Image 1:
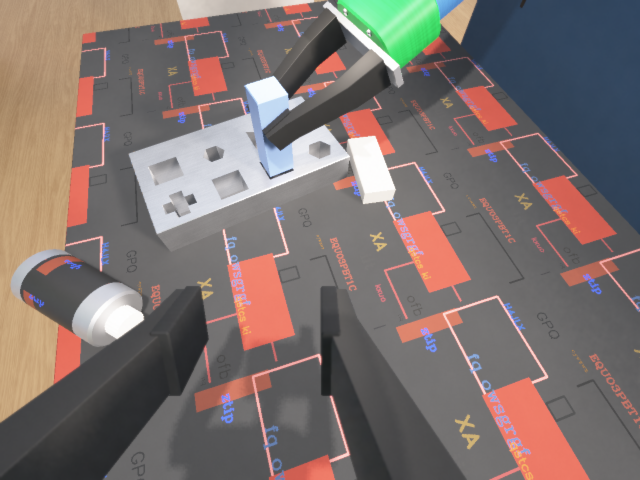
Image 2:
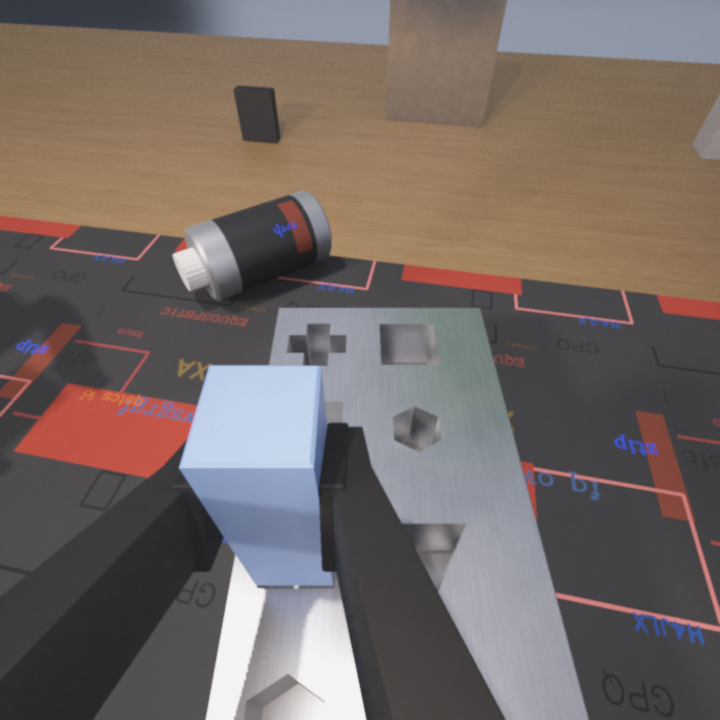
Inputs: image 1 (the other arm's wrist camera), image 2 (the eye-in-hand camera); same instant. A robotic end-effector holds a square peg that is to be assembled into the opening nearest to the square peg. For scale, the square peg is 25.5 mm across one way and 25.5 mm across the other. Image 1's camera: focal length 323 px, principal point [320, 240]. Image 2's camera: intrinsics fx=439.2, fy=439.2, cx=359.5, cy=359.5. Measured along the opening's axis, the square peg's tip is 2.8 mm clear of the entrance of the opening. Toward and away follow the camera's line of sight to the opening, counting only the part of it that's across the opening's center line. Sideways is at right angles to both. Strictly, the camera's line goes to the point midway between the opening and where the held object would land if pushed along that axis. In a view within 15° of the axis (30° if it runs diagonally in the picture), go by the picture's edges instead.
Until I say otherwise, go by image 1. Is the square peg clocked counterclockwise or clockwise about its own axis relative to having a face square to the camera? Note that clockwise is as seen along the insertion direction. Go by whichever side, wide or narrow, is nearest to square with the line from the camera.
counterclockwise
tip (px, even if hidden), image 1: [276, 164]
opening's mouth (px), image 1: [276, 166]
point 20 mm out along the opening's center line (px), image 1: [274, 151]
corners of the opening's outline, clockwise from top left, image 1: [259, 162], [282, 153], [294, 170], [270, 179]
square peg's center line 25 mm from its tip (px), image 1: [274, 145]
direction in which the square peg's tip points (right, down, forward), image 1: [-0.01, 0.50, 0.86]
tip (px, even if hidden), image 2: [297, 546]
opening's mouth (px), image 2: [299, 547]
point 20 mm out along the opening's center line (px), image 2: [292, 527]
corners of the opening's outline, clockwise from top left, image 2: [267, 511], [337, 511], [334, 588], [256, 588]
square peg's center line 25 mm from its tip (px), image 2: [289, 518]
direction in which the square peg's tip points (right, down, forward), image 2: [0.00, 0.66, 0.75]
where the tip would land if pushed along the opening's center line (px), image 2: [298, 548]
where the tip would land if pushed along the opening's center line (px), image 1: [277, 166]
